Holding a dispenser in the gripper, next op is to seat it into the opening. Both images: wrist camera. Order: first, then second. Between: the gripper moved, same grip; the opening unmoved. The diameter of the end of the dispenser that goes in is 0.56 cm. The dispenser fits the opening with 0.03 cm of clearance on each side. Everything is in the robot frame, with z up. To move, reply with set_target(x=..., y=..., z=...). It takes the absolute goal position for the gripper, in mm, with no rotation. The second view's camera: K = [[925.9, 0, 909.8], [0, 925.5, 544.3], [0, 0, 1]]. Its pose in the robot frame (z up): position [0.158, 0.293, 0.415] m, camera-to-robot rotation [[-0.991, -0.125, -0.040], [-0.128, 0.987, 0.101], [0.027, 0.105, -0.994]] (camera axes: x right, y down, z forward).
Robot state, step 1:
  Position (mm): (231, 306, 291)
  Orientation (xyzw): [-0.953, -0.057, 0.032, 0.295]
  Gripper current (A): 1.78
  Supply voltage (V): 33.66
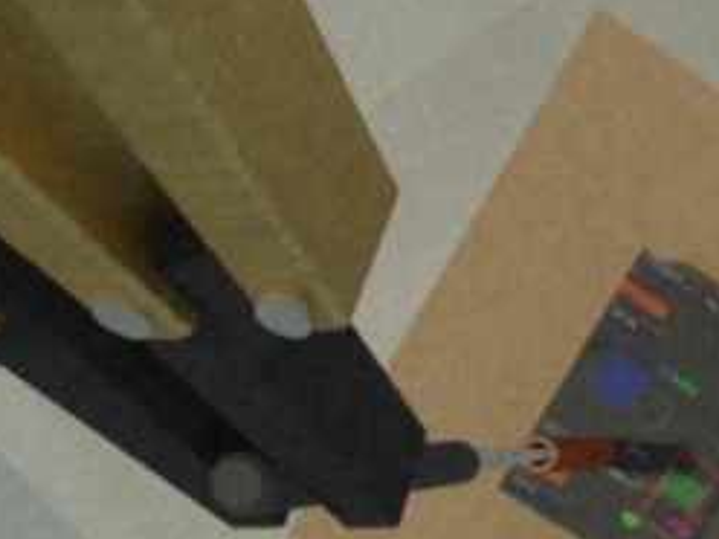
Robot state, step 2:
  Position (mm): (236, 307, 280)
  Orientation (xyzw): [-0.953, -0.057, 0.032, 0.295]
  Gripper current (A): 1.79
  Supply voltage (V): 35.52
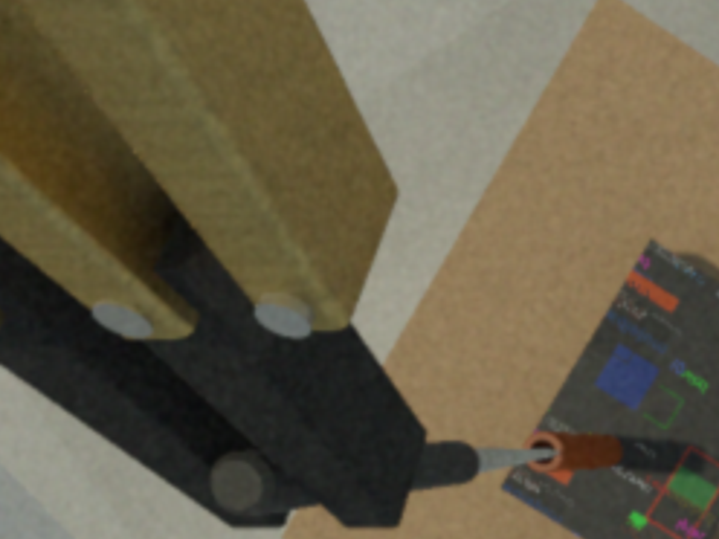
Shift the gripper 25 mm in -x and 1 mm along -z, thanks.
set_target(x=211, y=307, z=279)

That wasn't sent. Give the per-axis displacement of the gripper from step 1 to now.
(5, 1, -11)
